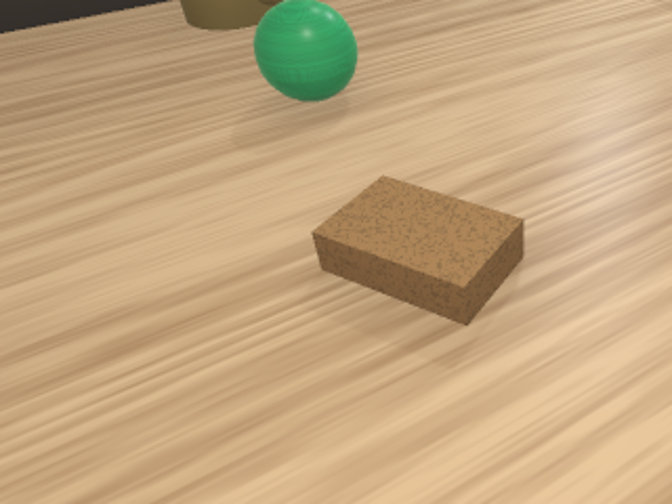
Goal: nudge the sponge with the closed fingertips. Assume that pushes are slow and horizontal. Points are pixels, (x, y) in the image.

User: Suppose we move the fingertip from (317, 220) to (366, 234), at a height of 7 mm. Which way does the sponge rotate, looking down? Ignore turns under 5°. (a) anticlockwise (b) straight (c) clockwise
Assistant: b
